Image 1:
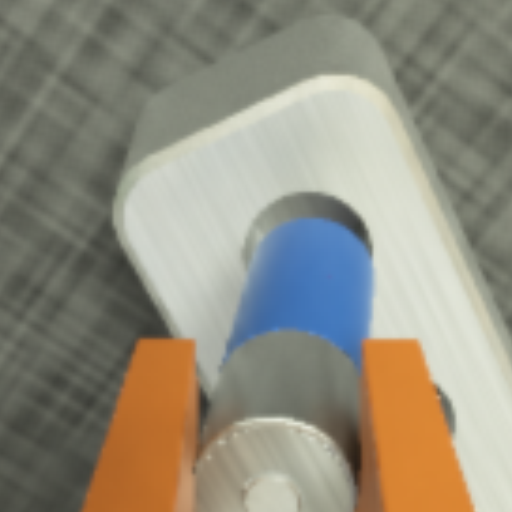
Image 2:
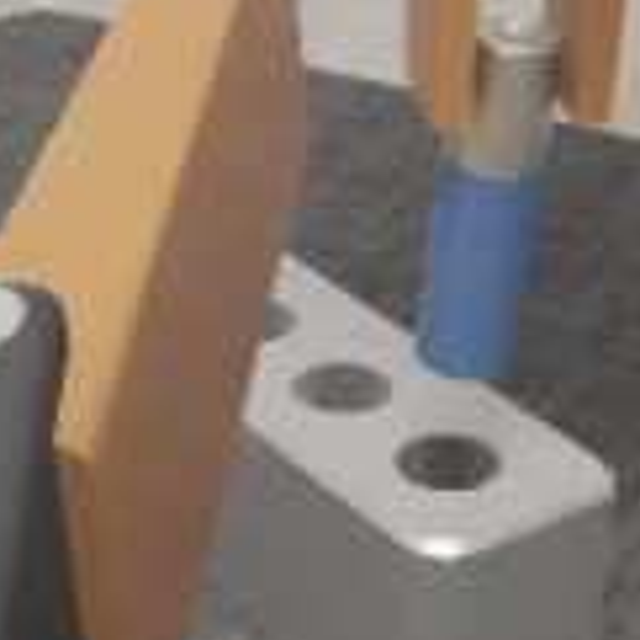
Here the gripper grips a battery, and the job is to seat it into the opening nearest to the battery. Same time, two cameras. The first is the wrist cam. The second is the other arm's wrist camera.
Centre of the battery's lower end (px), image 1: [311, 277]
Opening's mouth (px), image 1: [307, 254]
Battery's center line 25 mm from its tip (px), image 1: [295, 370]
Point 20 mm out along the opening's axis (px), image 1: [310, 316]
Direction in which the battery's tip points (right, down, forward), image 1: [0.08, -0.48, 0.87]
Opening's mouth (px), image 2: [447, 462]
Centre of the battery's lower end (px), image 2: [462, 359]
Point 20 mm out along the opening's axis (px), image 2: [455, 341]
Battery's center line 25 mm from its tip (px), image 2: [487, 199]
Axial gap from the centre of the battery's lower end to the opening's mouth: 19.6 mm
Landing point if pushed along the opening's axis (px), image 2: [454, 479]
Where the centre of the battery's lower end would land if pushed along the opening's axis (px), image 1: [308, 218]

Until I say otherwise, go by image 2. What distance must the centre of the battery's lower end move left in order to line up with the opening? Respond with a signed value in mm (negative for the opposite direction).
1.1

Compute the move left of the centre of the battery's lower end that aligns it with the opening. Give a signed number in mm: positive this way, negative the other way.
1.1

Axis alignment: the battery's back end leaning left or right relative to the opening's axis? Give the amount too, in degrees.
Right, 4.7 degrees

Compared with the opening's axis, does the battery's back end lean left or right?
Right

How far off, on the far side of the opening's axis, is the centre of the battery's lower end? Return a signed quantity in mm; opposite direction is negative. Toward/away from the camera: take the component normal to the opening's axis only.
-4.6
